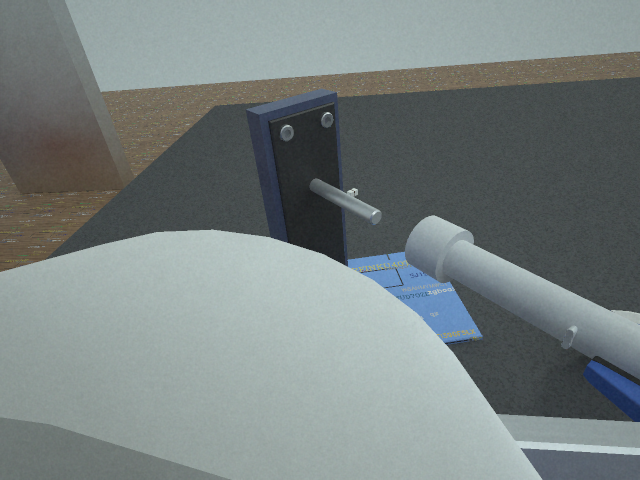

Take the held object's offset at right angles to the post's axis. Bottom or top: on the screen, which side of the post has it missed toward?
top

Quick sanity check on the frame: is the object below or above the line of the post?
Above

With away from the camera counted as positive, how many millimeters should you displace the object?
-2 mm
